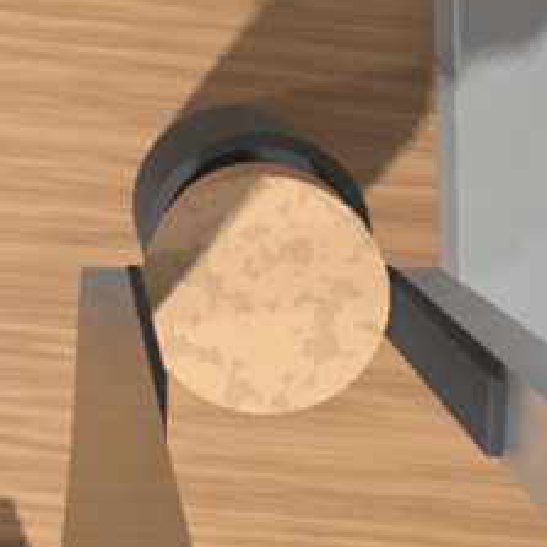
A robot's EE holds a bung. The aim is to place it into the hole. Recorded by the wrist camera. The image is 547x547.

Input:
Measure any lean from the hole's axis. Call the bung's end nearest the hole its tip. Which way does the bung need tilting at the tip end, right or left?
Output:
Left
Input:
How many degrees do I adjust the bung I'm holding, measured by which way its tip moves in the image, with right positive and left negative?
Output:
-8°
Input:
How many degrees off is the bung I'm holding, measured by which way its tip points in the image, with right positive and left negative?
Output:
8°
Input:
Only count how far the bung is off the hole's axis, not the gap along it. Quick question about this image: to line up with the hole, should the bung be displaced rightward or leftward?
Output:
It should be displaced rightward.
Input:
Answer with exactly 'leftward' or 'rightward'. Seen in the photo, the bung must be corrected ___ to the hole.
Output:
rightward
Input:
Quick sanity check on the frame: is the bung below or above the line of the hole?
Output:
Above
